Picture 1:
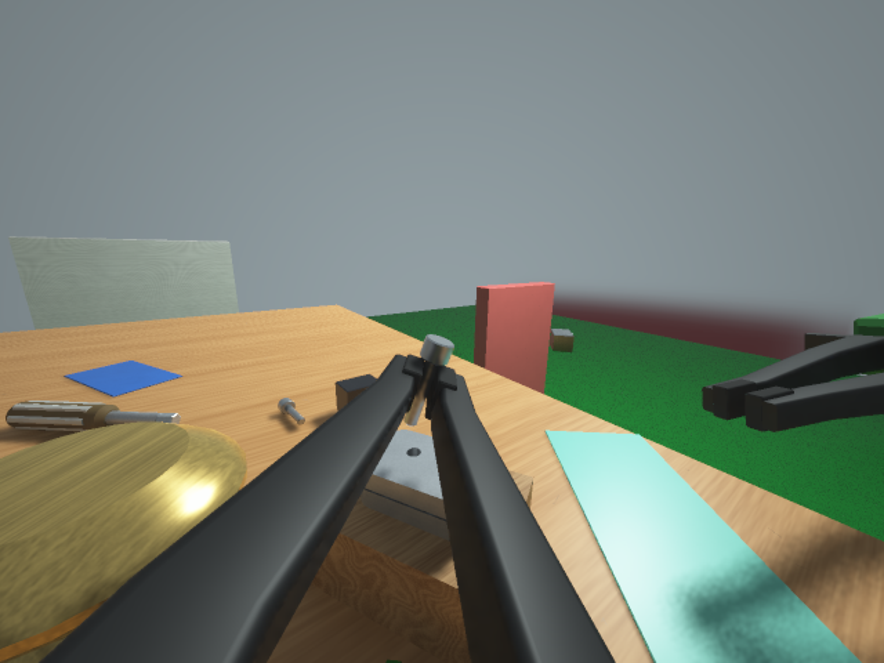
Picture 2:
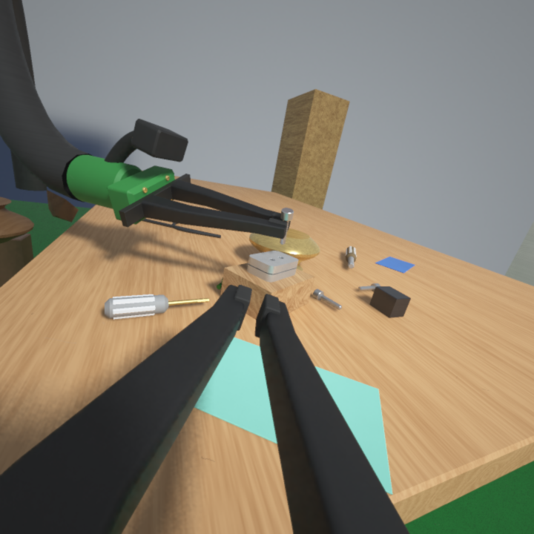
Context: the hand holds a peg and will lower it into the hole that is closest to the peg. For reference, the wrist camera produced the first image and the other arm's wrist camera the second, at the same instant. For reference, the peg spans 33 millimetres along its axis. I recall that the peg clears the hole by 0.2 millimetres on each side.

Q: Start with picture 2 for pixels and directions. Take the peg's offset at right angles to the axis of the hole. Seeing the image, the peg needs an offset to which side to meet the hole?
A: The right
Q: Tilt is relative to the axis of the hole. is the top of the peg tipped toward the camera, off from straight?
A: yes
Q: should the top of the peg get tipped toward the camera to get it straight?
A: no
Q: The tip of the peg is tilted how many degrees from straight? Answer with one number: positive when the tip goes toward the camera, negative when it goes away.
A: -19°
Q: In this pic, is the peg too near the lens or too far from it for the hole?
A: Too far
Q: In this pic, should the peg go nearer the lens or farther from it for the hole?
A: Nearer
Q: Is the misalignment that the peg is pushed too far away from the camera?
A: Yes
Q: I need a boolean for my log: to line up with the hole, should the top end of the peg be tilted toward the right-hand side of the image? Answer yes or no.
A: yes
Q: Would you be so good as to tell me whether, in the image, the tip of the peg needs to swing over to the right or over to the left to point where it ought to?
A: It needs to swing 2° over to the left.
